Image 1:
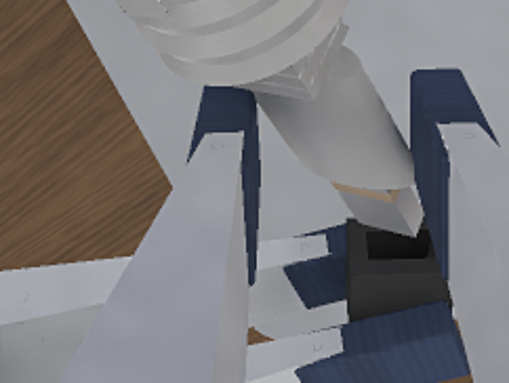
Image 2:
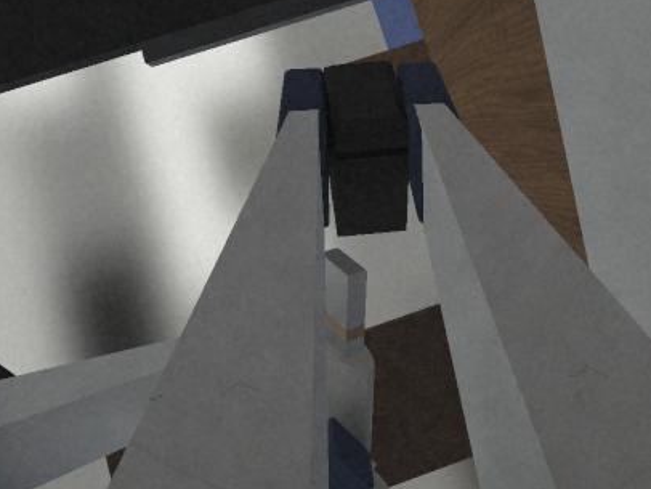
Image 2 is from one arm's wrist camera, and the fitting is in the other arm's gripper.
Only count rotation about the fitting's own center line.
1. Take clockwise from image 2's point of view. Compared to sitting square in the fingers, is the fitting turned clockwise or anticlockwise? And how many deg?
Anticlockwise, 27.4 deg
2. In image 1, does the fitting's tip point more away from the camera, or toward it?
Away
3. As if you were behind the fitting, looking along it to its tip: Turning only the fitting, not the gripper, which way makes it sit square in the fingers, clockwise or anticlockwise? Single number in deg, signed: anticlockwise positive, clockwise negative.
27.4
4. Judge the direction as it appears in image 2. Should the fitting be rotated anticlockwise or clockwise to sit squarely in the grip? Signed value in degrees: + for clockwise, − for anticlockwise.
27.4
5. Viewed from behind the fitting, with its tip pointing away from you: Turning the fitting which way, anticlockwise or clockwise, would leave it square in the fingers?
Anticlockwise
